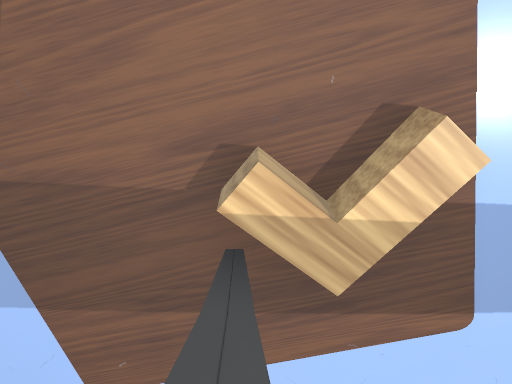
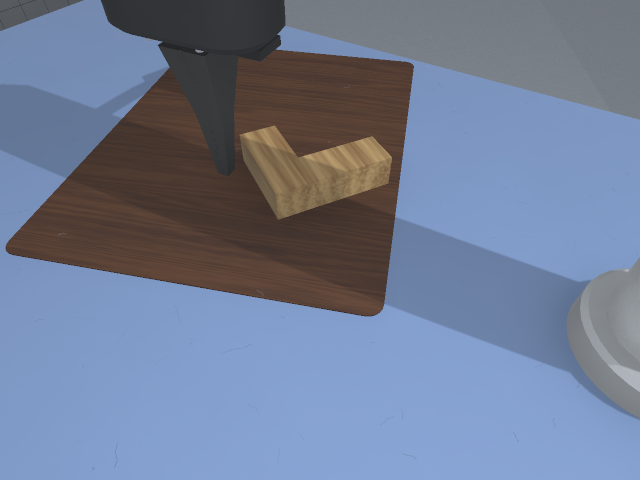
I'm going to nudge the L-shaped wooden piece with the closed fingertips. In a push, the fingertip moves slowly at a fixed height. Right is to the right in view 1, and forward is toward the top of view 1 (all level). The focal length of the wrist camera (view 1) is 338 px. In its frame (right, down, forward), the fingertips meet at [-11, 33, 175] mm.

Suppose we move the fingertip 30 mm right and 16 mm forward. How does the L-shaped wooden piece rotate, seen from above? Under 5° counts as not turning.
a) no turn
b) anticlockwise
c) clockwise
a

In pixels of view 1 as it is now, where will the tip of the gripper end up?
[293, 227]

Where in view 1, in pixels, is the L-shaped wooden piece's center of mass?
[343, 204]

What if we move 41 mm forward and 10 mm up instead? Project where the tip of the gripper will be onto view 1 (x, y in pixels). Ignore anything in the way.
[231, 188]

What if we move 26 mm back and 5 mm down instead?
[236, 288]

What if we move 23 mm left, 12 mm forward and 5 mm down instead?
[190, 230]

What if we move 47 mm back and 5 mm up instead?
[236, 332]
